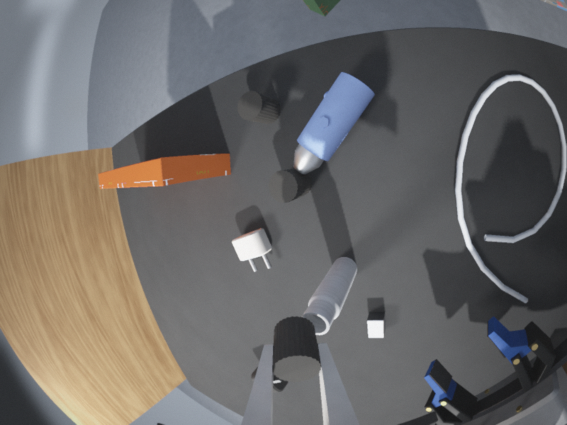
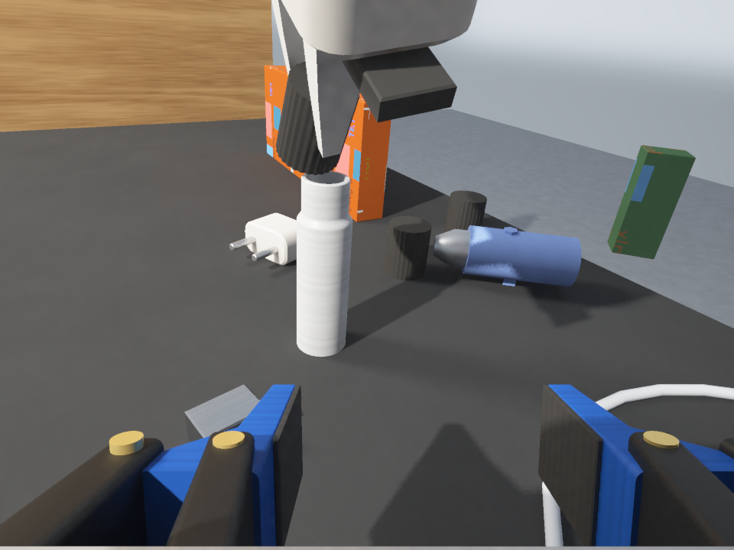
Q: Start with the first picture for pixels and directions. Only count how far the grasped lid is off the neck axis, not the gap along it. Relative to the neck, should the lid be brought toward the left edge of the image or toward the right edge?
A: It should be brought toward the right edge.
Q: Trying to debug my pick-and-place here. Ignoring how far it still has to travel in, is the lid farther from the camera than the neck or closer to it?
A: Farther
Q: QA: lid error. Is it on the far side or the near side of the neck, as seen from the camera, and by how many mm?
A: Far side, 6.7 mm
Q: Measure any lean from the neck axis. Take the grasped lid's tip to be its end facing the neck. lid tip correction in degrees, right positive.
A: 26
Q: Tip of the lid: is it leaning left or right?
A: Left.
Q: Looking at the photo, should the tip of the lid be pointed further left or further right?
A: It should be pointed further right.
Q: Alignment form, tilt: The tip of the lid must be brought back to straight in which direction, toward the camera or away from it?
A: The tip must be brought back 11° toward the camera.
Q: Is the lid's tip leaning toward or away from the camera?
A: It's leaning away from the camera.
